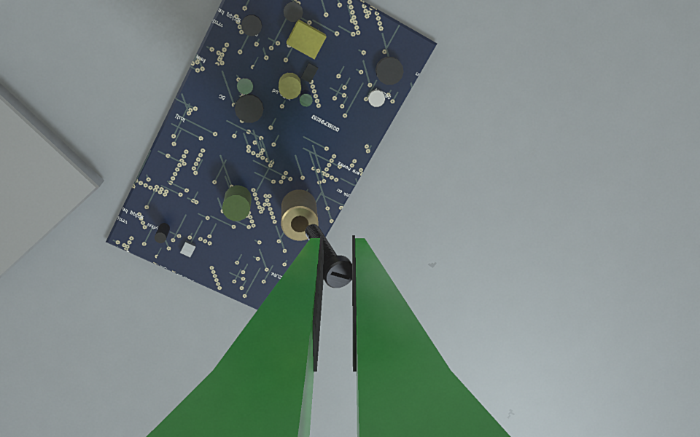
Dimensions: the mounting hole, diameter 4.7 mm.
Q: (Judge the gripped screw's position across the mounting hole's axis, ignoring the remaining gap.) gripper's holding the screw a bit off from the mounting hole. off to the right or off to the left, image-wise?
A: to the right
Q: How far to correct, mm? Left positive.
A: 3.0 mm
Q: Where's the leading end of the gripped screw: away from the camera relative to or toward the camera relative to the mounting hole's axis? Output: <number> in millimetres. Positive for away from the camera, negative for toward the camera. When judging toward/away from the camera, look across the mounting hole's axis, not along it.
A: 0.3
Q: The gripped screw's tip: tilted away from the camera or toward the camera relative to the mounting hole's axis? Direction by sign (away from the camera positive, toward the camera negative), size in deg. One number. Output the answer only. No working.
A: -11
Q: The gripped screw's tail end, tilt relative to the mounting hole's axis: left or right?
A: right
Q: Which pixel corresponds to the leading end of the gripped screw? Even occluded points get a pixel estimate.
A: [311, 230]
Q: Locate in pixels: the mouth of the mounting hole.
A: [299, 224]
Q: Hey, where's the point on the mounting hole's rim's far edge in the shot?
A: [300, 232]
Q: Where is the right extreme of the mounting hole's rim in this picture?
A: [308, 223]
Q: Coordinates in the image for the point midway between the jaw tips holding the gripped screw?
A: [337, 255]
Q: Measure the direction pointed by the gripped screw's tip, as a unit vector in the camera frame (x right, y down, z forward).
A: [-0.35, -0.48, 0.80]
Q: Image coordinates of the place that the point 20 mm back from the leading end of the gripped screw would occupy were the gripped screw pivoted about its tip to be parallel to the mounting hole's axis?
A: [314, 261]
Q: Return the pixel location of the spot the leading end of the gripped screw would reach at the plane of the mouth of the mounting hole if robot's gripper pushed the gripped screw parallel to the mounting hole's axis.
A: [311, 224]
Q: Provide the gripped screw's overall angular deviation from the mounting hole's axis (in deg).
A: 19°
